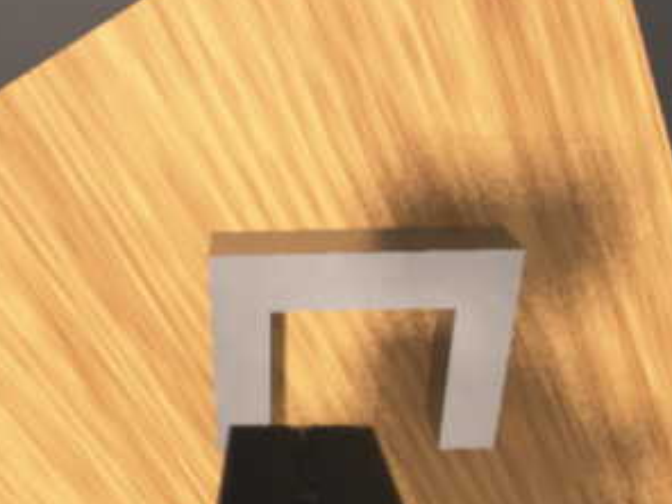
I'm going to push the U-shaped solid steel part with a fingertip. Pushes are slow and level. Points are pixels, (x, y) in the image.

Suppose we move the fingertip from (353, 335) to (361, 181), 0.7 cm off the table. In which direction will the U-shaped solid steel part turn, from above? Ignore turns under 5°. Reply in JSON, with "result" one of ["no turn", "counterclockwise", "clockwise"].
{"result": "no turn"}
